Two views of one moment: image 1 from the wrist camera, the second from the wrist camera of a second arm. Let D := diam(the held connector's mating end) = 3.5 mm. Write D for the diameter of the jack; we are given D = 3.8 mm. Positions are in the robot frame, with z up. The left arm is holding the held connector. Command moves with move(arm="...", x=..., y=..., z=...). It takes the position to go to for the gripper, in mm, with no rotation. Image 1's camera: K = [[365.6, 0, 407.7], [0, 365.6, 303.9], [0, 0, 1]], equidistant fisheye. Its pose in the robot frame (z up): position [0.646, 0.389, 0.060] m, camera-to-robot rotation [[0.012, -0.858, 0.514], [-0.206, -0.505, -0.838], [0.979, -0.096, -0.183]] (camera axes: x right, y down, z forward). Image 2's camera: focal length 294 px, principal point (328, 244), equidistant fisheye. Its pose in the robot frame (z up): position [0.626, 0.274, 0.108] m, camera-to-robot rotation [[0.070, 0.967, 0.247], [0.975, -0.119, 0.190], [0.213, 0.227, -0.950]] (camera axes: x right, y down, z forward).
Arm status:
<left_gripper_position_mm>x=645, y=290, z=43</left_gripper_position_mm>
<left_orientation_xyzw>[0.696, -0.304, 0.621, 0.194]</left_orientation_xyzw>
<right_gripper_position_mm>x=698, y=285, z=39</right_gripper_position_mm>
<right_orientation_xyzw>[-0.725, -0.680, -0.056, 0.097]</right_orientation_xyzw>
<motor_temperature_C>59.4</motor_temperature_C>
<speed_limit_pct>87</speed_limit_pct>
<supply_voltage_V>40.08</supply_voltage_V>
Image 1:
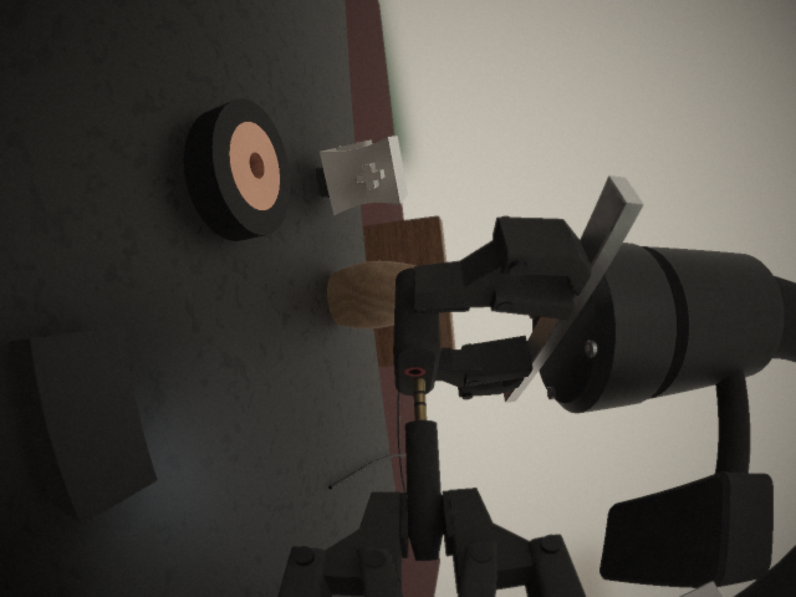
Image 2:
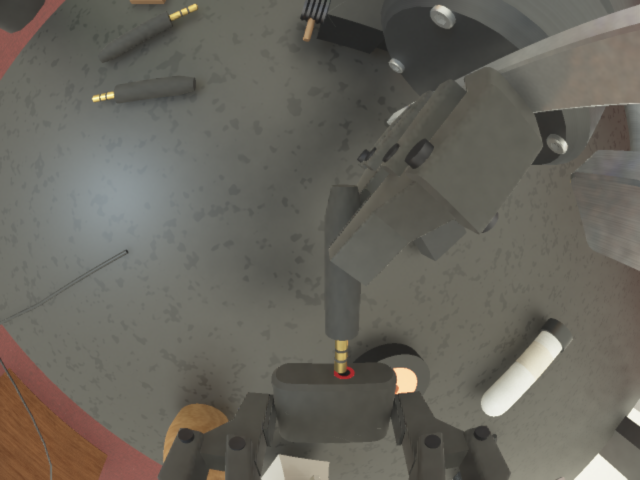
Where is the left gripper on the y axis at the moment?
290

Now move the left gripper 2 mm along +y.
move(arm="left", x=645, y=292, z=43)
